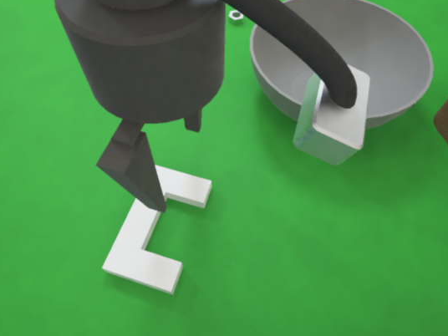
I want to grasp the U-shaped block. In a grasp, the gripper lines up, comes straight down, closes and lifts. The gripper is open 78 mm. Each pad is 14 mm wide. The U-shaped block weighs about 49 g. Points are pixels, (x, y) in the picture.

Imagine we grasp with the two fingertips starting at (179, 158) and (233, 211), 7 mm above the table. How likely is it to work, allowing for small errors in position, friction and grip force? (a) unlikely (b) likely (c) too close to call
a
